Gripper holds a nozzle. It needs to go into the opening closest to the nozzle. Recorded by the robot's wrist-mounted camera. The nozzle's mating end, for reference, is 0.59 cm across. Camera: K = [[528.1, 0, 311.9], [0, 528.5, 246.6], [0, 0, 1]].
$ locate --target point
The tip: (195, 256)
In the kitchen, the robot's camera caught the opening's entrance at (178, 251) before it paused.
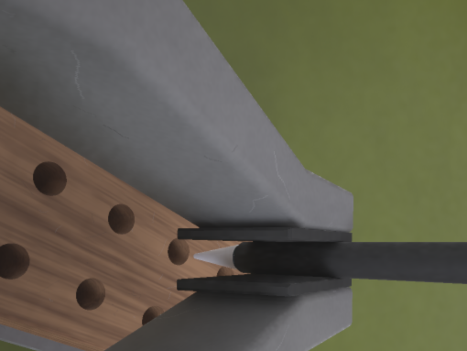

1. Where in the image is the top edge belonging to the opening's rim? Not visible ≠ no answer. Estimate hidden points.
(179, 237)

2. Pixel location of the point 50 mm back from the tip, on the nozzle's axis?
(382, 260)

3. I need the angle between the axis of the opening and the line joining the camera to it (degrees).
40°

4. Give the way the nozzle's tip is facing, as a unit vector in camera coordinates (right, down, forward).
[-0.81, -0.01, 0.59]

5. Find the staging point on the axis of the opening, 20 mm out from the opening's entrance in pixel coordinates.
(238, 252)

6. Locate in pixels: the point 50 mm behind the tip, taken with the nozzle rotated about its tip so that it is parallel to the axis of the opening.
(382, 260)

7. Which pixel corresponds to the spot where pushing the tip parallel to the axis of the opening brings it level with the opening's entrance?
(176, 255)

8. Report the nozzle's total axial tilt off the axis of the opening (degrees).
0°
